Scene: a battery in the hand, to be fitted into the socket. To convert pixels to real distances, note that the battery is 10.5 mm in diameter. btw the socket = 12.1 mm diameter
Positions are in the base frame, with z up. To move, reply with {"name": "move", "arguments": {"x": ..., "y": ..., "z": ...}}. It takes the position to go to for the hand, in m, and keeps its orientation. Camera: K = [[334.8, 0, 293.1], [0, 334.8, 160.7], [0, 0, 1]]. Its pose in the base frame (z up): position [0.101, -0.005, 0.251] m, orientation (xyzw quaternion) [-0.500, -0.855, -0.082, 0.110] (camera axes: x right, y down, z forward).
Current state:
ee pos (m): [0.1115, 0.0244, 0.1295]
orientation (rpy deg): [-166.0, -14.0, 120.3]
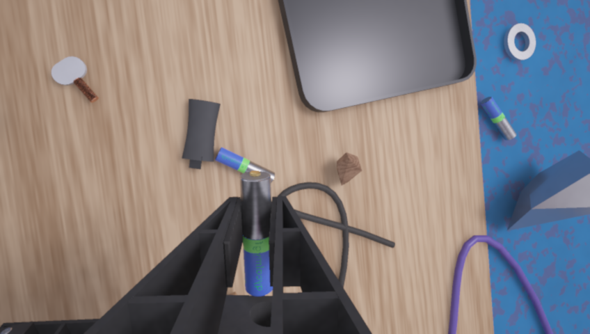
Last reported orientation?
[-166.0, -14.0, 120.3]
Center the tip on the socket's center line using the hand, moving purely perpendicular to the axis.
{"name": "move", "arguments": {"x": 0.1133, "y": 0.0269, "z": 0.1389}}
